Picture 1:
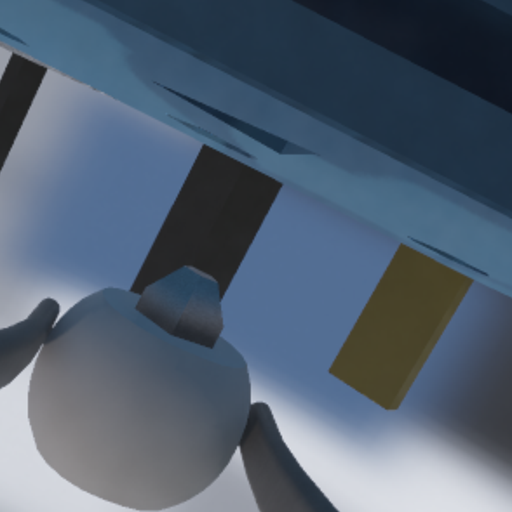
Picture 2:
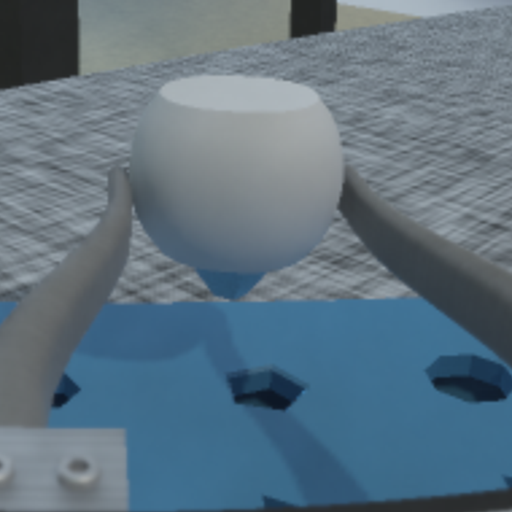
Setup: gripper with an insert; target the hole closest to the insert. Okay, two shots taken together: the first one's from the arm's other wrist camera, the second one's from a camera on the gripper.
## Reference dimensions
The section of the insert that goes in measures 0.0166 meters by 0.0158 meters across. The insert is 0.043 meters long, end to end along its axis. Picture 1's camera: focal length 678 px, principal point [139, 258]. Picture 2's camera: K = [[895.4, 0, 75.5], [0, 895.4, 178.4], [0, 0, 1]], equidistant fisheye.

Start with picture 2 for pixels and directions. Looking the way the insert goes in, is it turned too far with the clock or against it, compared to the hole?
With it
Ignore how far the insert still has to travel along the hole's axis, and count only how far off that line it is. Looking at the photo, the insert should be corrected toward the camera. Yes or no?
No
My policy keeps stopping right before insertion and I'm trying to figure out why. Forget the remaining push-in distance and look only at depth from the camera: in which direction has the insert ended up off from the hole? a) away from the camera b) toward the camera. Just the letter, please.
b
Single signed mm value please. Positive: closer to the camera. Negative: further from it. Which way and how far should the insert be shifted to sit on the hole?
-2
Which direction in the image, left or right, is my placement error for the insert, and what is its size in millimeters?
Left, 9 mm
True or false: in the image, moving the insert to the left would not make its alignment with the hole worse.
False
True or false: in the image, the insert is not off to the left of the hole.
False
